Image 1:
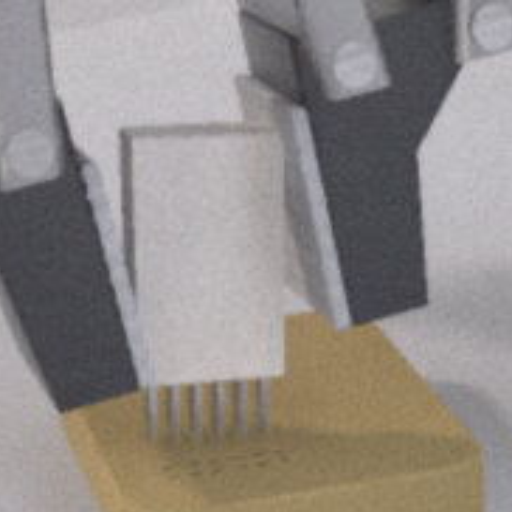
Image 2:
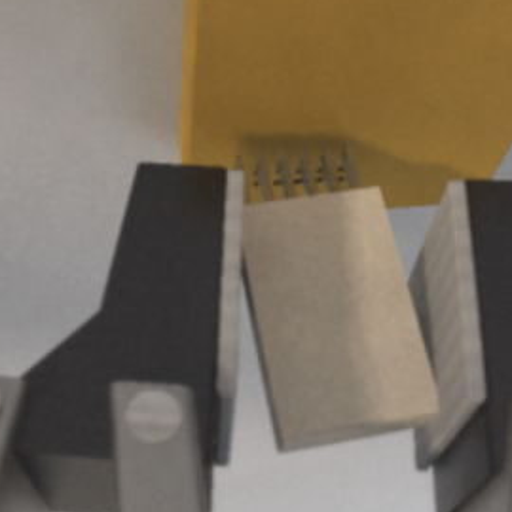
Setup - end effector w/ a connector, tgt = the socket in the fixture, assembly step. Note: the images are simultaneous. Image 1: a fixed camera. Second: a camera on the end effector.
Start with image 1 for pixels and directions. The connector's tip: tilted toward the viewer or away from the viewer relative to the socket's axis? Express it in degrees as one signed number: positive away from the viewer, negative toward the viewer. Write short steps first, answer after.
If it were straight, the connector would be seen about 67° from end-on
It's seen about 70° from end-on
Its tail end leans 70 - 67 = 3° away from the viewer, so its tip points toward the viewer
=> -3

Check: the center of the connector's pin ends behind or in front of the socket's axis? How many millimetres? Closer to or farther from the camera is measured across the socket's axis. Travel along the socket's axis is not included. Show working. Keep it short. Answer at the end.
Image 1: tip at (206, 434), socket at (226, 462)
Image 2: tip at (292, 155), socket at (289, 177)
Let g be the gap along the axis, d the offset away from image 1's camera, and s the offset to the right in image 1
s ≈ -1.9 mm
In image 1 it looks 3.3 mm out along the axis: 0.92 g + 0.4 d = 3.3
In image 2 it looks -2.4 mm out along the axis: 0.88 g - 0.43 d + 0.17 s = -2.4
Solving: g = 0.8 mm, d = 6.4 mm
=> 6.4 mm behind

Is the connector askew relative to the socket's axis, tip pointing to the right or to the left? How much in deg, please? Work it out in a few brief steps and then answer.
Tip at (206, 434)
30 mm back along its center line: (201, 162)
If it were straight, that would be at (181, 166)
The difference has a component of 21.1 px to the right
At about 9.55 px/mm, that's 21.1 / 9.55 = 2.2 mm
Its tail end leans asin(2.2 / 30) = 4° that way, so its tip points to the left
=> 4° left

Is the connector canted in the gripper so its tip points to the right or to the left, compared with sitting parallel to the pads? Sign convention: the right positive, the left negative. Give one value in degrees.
-12

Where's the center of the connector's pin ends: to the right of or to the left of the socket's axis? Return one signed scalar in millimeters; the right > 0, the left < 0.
-1.9

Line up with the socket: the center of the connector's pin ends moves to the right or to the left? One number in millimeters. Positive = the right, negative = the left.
1.9
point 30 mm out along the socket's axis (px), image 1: (201, 191)
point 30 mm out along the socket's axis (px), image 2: (321, 416)
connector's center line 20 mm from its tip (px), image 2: (330, 314)
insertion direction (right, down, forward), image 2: [-0.12, -0.84, 0.54]
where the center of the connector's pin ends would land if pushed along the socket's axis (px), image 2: (291, 149)
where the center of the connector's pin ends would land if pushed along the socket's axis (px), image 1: (207, 441)

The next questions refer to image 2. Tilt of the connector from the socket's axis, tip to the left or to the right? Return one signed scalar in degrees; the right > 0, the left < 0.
-5

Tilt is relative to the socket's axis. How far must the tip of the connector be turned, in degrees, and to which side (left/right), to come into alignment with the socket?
5 degrees, right
